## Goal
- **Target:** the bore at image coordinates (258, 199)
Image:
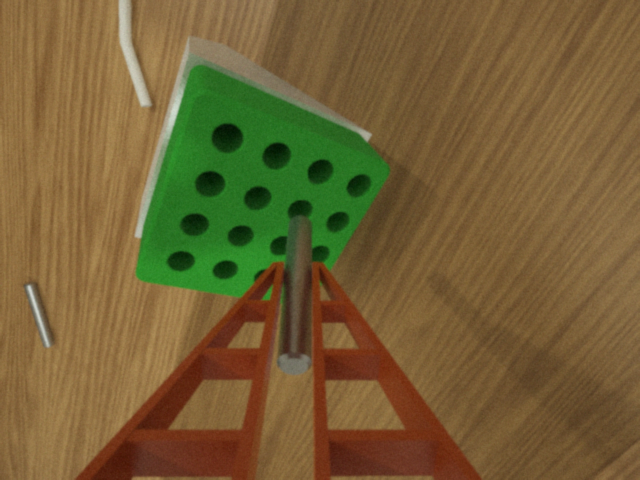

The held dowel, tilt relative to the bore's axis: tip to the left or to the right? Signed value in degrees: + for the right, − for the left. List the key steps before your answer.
Tip at (300,223)
50 mm back along its center line: (296,320)
If it were straight, that would be at (337,315)
The difference has a component of 40.8 px to the left
At about 3.33 px/mm, that's 40.8 / 3.33 = 12.3 mm
Its back end leans asin(12.3 / 50) = 14° that way, so its tip points to the right
So: +14

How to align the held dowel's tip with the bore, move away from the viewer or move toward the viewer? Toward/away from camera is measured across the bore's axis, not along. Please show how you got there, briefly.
Tip at (300,223), bore at (258,199)
Gap along the axis ≈ 21.2 mm
Pushed straight in, it lands at (289,197)
Its miss has a component of 8.4 px away from the viewer
Scale that way ≈ 1.95 px/mm
Offset = 8.4 / 1.95 = 4.3 mm
So: Toward

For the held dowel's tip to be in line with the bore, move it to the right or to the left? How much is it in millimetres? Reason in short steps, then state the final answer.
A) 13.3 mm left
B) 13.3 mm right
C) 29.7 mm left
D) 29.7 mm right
Tip at (300,223), bore at (258,199)
Gap along the axis ≈ 21.2 mm
Pushed straight in, it lands at (289,197)
Its miss has a component of 30.1 px to the right
Scale that way ≈ 2.27 px/mm
Offset = 30.1 / 2.27 = 13.3 mm
So: A
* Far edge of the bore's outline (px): (262,210)
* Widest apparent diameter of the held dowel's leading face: 18 px
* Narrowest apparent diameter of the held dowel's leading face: 15 px
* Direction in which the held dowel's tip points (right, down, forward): [-0.02, -0.61, 0.79]
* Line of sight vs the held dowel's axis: 35 degrees
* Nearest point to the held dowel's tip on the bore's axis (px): (266,226)
